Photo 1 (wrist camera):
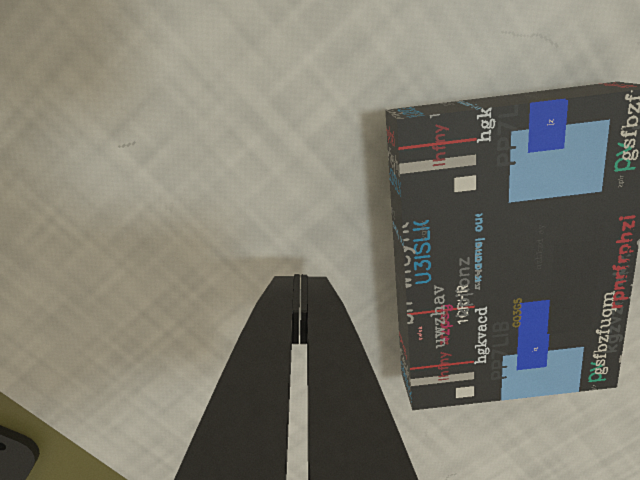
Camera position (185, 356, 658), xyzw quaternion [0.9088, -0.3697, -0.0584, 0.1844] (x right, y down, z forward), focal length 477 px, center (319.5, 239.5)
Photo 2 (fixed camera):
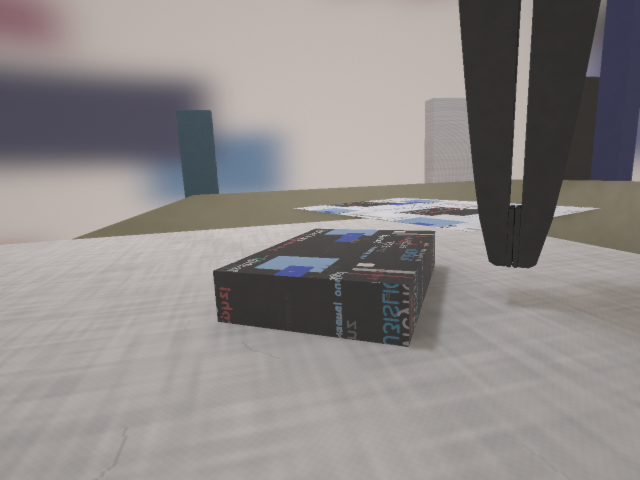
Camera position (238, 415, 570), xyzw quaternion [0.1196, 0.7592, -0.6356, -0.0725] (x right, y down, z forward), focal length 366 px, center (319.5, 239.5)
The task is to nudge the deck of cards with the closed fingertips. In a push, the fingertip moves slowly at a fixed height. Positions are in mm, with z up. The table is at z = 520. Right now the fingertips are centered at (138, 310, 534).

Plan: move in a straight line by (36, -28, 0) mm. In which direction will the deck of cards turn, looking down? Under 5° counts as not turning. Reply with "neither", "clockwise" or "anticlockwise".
neither

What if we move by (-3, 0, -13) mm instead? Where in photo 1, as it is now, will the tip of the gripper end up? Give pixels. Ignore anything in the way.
(293, 276)

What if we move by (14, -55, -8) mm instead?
(447, 353)
